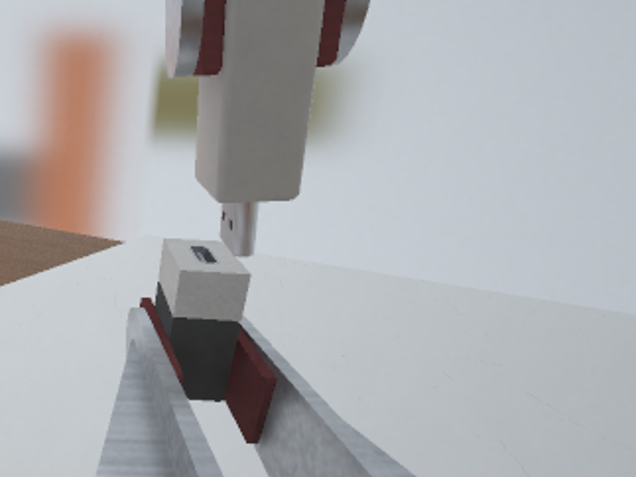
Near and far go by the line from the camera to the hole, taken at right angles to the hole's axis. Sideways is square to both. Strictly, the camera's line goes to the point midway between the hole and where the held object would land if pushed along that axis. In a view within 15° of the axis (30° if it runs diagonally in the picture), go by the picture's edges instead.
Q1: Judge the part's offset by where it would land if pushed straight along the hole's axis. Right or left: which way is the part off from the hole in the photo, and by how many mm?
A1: Right, 4 mm

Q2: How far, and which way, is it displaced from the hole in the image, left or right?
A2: 4 mm right

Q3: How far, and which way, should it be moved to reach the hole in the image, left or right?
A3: 4 mm left

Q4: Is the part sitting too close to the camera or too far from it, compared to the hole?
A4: Too close

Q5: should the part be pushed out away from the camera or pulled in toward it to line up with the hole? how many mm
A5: pushed out away from the camera, 21 mm

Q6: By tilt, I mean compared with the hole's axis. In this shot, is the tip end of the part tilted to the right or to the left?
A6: It's tilted to the right.

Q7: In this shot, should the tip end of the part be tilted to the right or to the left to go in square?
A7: It should be tilted to the left.

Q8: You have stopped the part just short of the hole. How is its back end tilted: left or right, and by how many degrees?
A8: Left, 6°
